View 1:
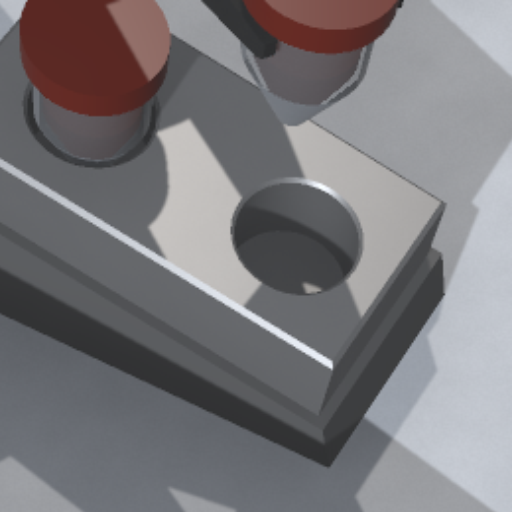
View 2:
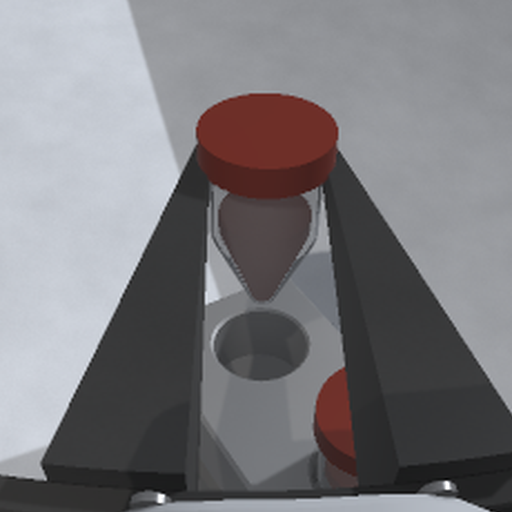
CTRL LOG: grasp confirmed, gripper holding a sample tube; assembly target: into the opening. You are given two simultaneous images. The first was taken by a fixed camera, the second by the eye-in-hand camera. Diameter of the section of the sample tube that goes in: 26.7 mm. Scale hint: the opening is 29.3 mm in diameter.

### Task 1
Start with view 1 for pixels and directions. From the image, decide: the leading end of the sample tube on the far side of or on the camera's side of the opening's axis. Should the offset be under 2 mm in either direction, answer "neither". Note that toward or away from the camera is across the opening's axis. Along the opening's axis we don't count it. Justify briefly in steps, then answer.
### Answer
View 1: tip at (291, 113), opening at (297, 235)
View 2: tip at (262, 295), opening at (260, 342)
Let g be the gap along the axis, d the offset away from view 1's camera, and s the offset to the right in view 1
s ≈ -7.4 mm
In view 1 it looks 25.3 mm out along the axis: 0.5 g + 0.86 d + 0.01 s = 25.3
In view 2 it looks 12.9 mm out along the axis: 0.64 g - 0.6 d + 0.47 s = 12.9
Solving: g = 34.5 mm, d = 9.5 mm
=> far side
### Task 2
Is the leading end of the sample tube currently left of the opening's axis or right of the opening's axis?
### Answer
left
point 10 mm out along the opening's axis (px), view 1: (302, 214)
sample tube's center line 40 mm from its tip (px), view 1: (314, 3)
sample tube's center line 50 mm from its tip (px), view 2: (266, 143)
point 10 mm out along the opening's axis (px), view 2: (261, 322)
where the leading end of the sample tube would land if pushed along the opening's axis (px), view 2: (259, 372)
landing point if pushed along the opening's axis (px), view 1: (274, 193)
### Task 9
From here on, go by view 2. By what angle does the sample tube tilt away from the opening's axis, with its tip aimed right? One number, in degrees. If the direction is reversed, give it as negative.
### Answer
0
